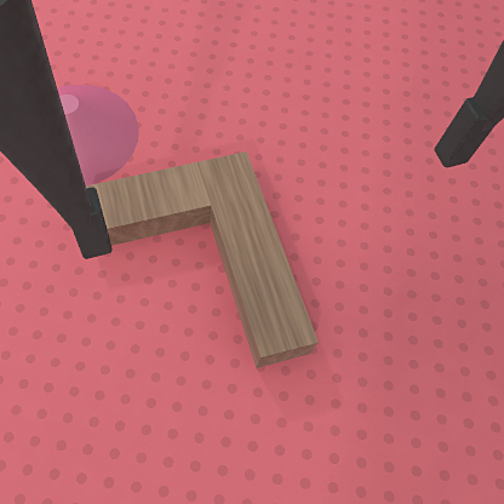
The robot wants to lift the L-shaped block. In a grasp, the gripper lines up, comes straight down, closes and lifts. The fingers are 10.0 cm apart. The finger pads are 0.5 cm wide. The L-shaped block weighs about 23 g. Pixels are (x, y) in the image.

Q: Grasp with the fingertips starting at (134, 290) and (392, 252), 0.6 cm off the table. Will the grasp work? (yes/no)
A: yes
